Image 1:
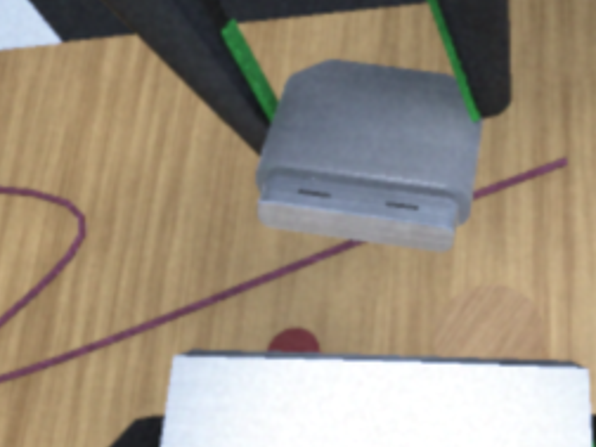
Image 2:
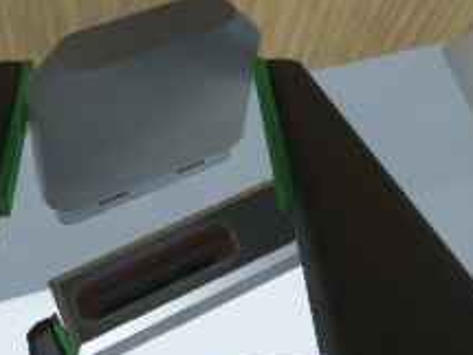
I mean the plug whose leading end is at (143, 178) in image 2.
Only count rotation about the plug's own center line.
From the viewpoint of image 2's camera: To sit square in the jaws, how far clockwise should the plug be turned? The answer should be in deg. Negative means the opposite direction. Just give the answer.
26
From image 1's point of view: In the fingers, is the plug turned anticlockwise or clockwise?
clockwise
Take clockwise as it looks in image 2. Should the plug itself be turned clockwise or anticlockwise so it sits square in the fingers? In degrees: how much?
26° clockwise
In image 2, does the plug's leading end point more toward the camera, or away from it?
away
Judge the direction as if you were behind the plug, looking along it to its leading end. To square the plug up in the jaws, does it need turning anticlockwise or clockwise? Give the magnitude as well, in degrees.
26° clockwise
